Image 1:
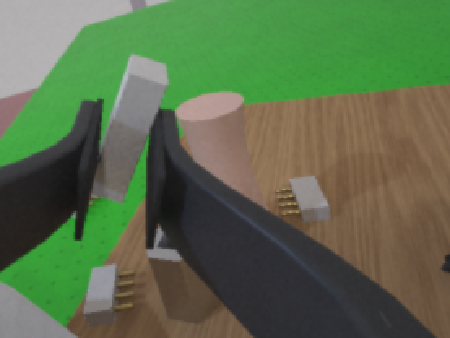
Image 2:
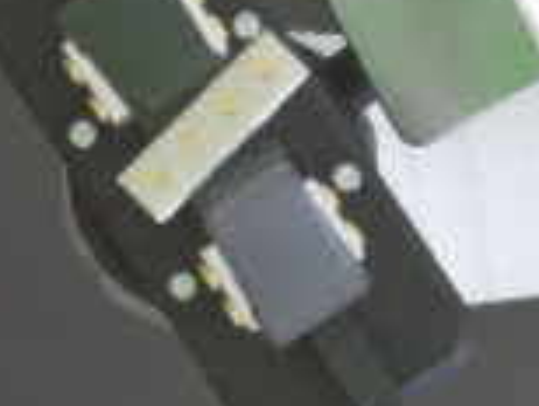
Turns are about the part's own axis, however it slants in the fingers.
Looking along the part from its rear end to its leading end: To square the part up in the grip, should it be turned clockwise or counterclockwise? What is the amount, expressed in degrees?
12 deg counterclockwise
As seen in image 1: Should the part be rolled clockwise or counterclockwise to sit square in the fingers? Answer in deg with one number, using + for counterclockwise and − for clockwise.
12
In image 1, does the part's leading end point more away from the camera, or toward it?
away
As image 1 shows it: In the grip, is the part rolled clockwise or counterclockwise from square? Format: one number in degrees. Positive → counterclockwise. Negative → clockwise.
-12
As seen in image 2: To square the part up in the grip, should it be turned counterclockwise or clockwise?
clockwise
